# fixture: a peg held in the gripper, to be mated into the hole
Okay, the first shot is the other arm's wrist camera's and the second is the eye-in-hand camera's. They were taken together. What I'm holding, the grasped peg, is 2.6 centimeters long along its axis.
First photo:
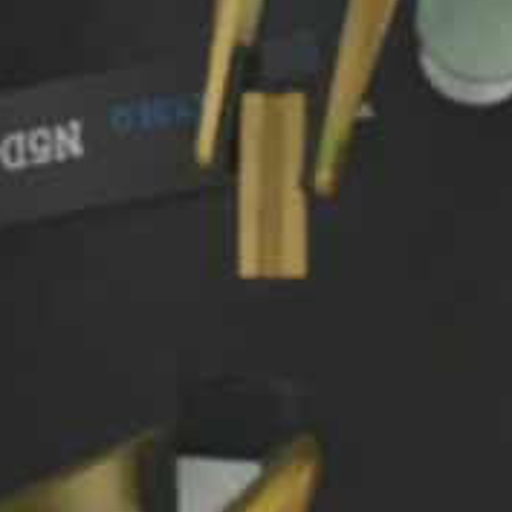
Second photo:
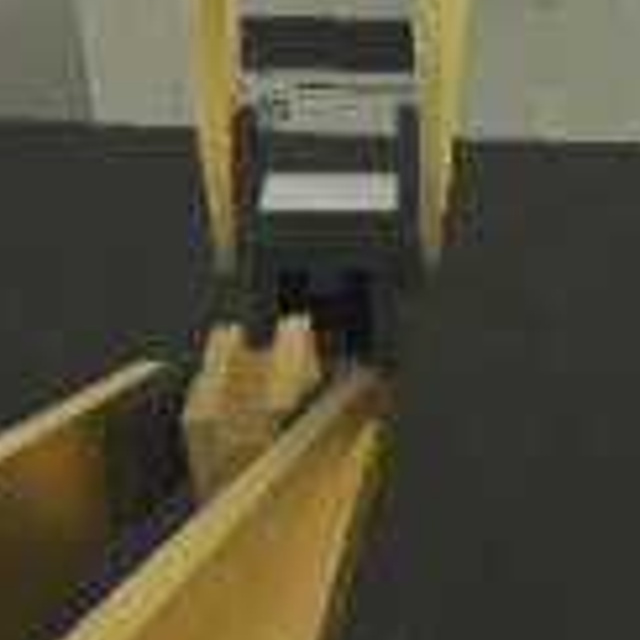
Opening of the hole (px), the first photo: (241, 381)
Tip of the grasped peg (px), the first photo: (273, 274)
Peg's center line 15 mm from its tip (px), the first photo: (274, 172)
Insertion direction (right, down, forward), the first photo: [-0.02, 0.99, -0.10]
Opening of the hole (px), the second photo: (326, 312)
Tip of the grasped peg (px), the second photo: (269, 368)
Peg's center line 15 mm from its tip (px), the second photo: (259, 421)
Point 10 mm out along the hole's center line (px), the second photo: (323, 350)
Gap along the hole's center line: 16 mm
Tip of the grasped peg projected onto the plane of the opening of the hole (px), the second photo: (280, 307)
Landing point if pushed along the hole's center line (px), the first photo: (270, 383)
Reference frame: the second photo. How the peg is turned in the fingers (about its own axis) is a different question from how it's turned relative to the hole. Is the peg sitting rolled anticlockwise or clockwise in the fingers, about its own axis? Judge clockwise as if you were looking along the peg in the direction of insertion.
Anticlockwise
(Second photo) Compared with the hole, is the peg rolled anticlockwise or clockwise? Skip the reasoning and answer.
Anticlockwise
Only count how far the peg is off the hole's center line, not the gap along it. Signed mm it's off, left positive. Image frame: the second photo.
5 mm
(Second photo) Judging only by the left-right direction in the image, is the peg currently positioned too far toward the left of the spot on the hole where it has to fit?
Yes
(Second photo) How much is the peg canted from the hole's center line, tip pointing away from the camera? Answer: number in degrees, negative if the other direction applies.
6.0
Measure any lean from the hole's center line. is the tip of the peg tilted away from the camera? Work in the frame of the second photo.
yes
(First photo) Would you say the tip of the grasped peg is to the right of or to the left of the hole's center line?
Right
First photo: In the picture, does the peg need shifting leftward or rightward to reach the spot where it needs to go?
It needs shifting leftward.
